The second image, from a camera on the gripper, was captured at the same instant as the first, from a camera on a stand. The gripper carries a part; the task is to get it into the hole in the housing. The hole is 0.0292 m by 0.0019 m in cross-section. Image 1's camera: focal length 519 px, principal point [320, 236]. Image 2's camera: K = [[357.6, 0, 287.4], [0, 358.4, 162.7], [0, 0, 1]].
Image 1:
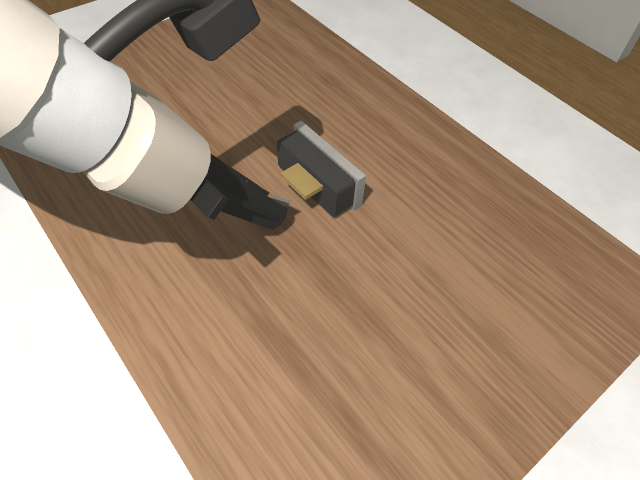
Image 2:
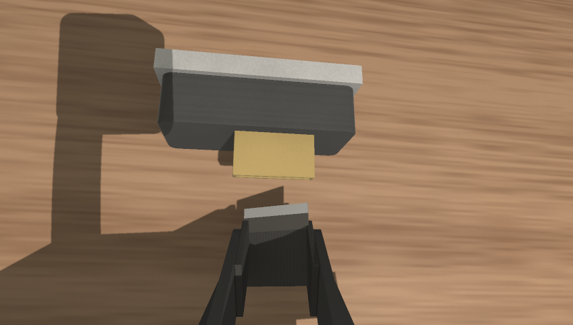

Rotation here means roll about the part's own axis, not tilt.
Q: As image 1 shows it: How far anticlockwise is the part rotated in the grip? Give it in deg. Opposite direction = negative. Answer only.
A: 24
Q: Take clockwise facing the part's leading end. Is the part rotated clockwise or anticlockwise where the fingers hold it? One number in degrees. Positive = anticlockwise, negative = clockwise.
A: -24
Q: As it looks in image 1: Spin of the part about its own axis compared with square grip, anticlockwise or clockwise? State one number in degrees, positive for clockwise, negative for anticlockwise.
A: -24
